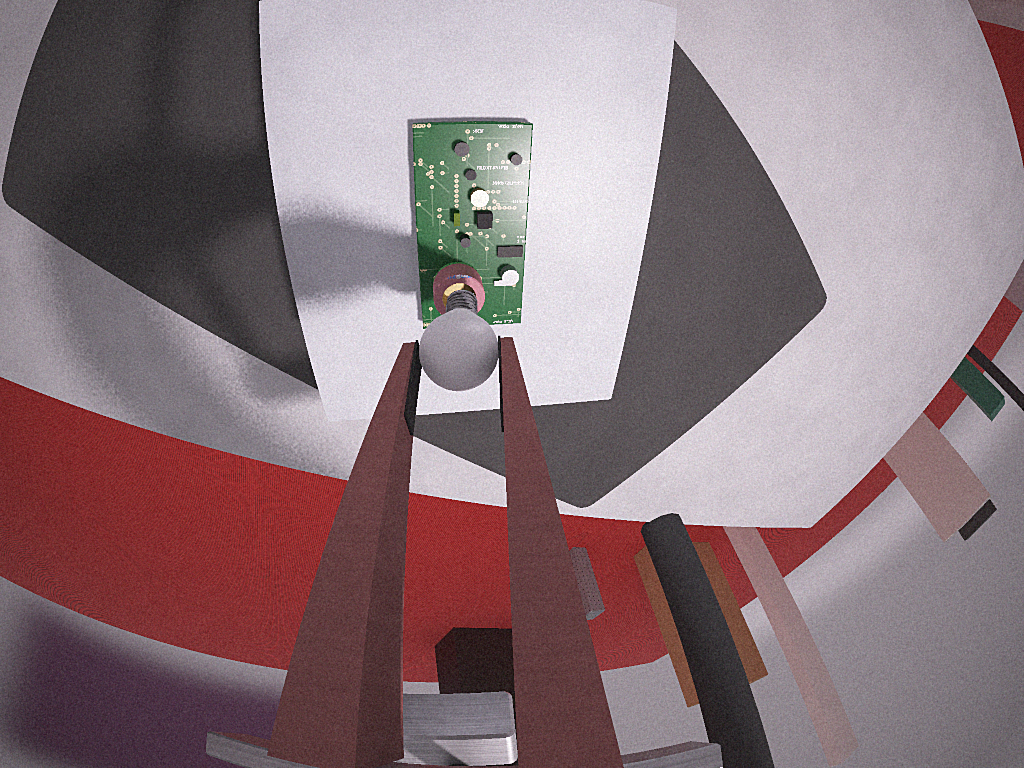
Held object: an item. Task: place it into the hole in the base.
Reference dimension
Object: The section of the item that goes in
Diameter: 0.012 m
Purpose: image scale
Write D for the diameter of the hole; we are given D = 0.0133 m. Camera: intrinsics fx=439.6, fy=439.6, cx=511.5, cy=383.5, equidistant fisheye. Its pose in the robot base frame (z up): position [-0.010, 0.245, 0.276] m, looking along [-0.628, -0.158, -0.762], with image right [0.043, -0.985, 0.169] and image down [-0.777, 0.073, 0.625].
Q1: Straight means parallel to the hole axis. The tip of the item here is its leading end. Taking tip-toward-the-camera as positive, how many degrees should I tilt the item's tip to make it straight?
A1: -8 degrees

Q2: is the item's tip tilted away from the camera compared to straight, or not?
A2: no

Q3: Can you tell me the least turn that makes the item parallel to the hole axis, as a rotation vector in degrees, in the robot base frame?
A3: [7, 9, 0]

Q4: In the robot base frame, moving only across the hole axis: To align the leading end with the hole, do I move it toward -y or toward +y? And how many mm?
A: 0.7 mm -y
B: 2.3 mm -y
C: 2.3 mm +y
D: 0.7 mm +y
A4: D

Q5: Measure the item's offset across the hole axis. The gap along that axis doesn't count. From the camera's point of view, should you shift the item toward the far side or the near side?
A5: The far side

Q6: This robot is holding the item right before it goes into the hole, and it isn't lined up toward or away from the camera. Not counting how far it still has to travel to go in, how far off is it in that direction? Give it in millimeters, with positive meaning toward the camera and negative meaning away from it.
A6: +1.8 mm

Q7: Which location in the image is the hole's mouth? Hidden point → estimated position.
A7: (459, 298)

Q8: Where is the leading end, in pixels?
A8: (462, 301)

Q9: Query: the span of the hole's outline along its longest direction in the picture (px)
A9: 34 px

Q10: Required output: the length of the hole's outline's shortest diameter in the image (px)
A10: 30 px

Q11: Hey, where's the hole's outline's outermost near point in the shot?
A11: (457, 283)

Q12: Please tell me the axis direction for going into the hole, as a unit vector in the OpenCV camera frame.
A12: [-0.17, -0.63, 0.76]

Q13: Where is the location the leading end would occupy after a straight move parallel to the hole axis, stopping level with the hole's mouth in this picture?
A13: (461, 294)

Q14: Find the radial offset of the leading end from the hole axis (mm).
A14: 2.0 mm
